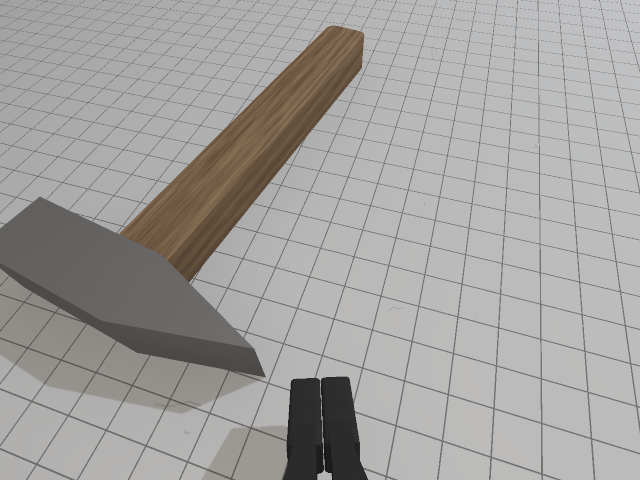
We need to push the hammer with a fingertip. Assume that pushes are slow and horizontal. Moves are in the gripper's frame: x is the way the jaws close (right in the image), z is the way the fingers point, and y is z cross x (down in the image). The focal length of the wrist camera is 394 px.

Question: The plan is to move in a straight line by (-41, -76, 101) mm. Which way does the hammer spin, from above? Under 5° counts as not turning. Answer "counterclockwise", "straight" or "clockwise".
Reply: counterclockwise
